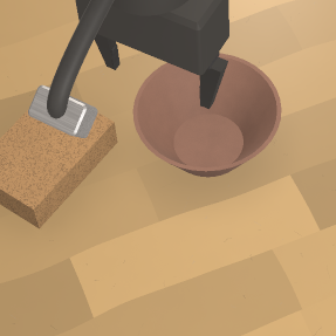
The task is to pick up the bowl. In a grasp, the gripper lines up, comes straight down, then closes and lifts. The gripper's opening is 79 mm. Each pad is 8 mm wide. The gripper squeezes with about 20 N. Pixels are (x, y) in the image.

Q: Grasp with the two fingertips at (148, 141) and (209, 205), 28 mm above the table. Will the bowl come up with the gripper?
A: No
